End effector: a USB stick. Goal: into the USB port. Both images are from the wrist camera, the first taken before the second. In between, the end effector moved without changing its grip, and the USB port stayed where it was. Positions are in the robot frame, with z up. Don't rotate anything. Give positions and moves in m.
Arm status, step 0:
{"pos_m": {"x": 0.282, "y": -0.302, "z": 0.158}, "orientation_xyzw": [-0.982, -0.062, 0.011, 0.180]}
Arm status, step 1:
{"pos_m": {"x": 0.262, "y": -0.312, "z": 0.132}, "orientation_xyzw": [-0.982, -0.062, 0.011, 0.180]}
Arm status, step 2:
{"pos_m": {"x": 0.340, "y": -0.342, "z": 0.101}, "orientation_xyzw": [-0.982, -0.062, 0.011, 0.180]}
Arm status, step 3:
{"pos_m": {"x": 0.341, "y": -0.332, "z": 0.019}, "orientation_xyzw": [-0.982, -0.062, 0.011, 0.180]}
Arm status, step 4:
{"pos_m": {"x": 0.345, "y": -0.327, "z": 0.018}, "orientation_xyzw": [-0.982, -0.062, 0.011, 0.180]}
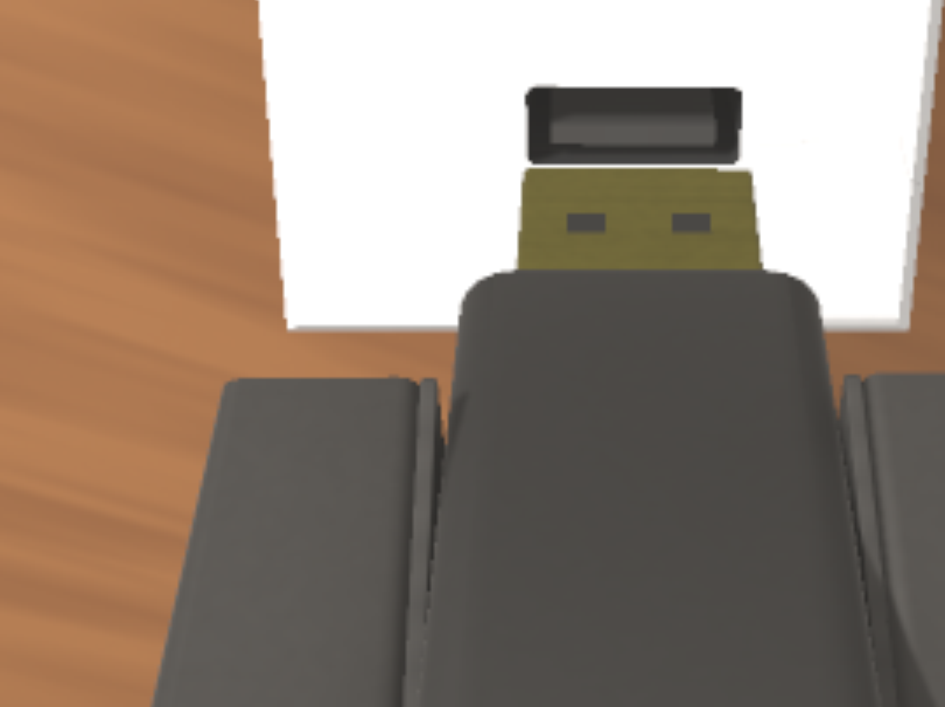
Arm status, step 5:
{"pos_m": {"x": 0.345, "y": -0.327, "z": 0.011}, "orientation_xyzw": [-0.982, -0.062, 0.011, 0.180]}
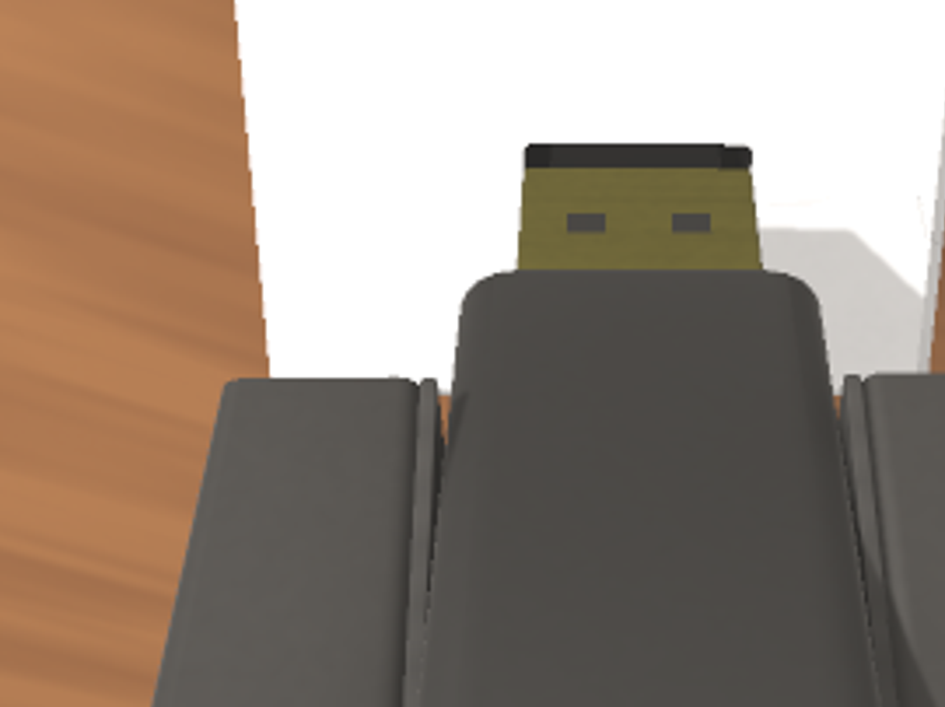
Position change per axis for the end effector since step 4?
{"x": 0.000, "y": 0.000, "z": -0.007}

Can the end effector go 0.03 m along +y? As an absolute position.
{"x": 0.345, "y": -0.297, "z": 0.011}
